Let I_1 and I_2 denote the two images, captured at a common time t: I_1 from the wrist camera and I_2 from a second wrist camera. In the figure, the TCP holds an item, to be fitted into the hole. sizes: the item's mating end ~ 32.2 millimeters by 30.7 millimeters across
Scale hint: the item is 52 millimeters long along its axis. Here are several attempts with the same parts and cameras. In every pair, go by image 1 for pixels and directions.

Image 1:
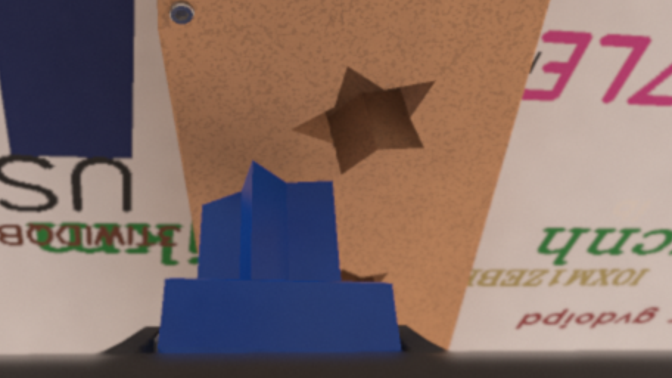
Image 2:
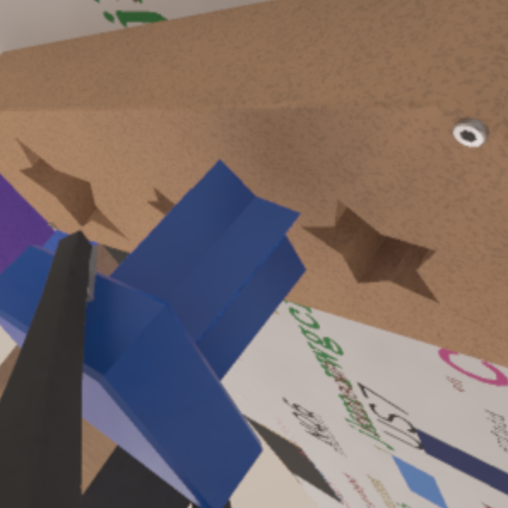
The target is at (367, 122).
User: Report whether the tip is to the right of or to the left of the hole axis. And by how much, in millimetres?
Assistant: left, 27 mm
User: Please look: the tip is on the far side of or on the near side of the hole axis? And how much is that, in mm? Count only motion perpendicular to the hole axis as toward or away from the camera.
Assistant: far side, 8 mm
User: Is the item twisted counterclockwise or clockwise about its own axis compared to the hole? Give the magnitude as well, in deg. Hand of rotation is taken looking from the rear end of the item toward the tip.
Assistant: clockwise, 5°
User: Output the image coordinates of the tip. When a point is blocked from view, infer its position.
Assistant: (272, 206)
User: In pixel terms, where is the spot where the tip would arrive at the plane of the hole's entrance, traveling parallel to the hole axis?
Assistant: (266, 168)

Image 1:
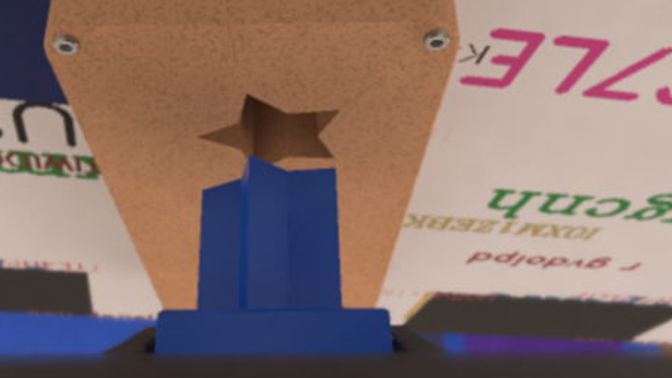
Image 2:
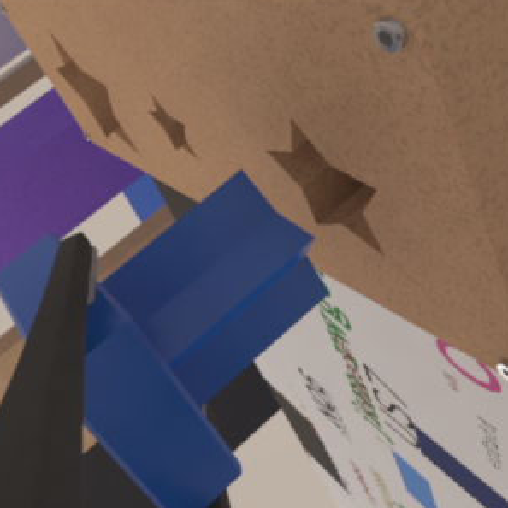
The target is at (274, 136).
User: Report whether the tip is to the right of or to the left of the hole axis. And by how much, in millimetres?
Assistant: 0 mm
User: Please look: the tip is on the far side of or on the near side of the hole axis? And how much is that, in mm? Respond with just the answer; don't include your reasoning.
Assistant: 0 mm
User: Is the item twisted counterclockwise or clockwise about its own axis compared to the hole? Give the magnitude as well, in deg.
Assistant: 0°
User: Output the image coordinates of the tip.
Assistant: (274, 189)
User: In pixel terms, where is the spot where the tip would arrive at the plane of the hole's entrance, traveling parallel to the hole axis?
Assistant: (274, 136)

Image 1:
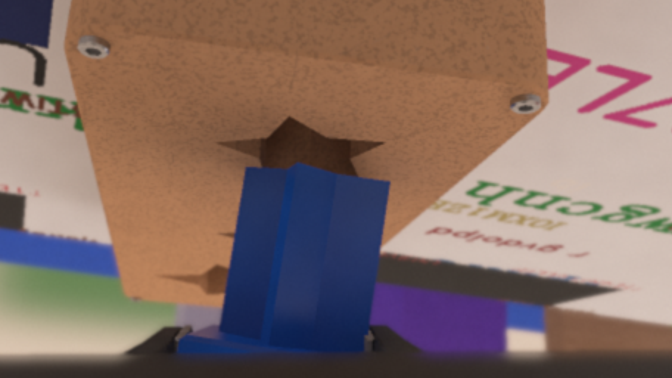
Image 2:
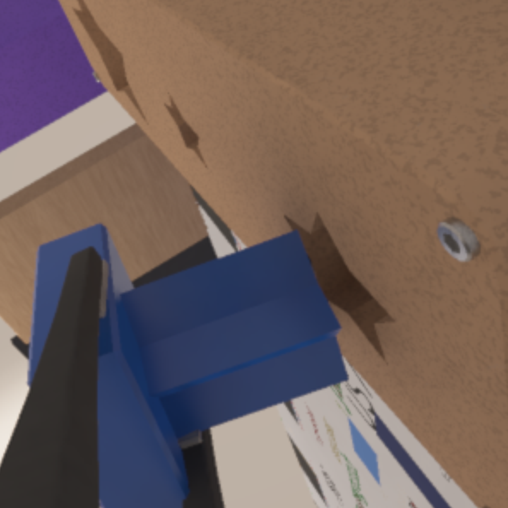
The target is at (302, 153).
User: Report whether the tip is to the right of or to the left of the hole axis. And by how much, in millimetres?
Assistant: right, 5 mm
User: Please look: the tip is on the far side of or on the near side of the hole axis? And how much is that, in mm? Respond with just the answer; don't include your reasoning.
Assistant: far side, 4 mm
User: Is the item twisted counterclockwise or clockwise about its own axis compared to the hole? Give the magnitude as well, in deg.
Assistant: counterclockwise, 10°
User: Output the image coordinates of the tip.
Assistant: (322, 178)
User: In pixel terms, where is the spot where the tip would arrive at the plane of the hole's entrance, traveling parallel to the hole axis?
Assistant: (323, 161)

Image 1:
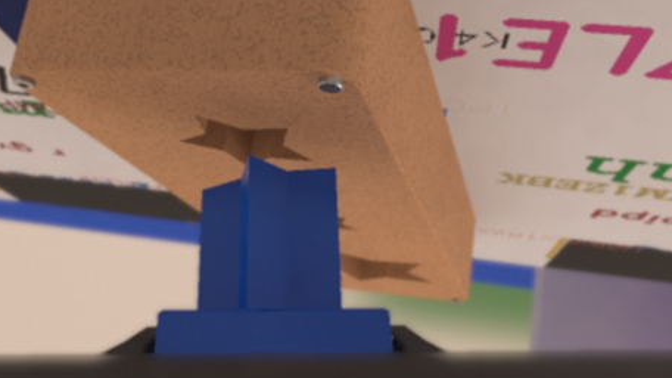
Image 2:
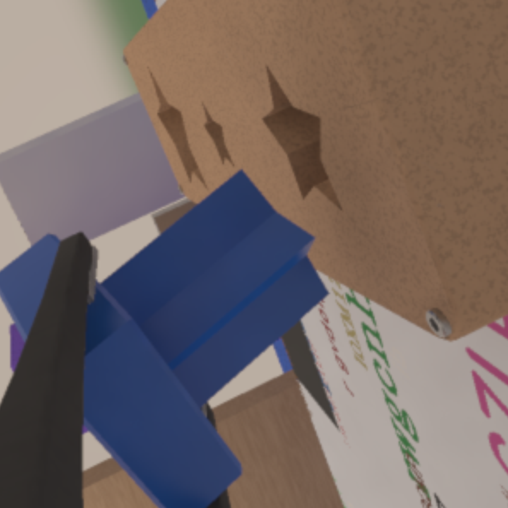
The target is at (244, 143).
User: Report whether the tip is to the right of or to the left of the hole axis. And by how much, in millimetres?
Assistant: right, 9 mm
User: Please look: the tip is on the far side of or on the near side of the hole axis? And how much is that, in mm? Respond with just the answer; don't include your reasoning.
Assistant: near side, 13 mm
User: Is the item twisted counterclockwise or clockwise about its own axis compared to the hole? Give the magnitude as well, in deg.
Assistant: clockwise, 17°
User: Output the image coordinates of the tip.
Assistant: (274, 189)
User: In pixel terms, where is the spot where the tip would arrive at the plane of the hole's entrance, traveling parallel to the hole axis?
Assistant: (284, 132)

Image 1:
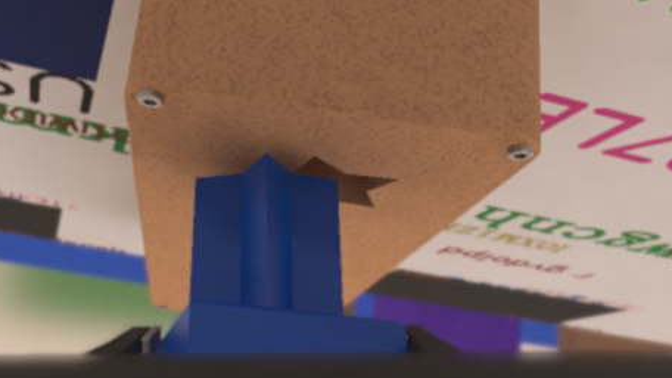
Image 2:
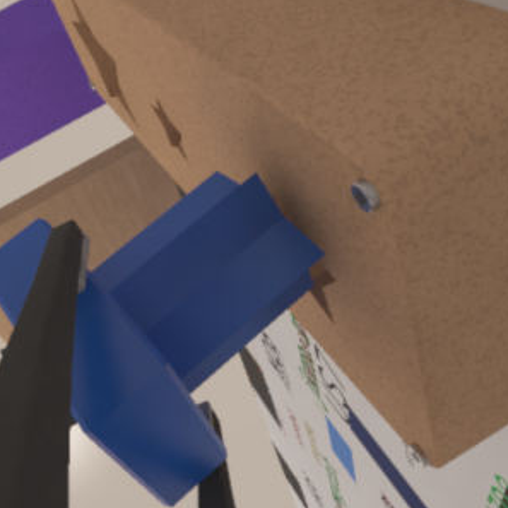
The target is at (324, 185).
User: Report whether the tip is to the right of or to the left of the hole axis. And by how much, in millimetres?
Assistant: left, 14 mm
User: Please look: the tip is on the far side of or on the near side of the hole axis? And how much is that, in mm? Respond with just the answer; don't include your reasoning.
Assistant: near side, 5 mm
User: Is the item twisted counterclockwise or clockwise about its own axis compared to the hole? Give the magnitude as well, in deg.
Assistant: clockwise, 11°
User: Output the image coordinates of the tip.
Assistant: (266, 189)
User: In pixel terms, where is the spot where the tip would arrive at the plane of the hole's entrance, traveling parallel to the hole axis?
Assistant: (268, 173)
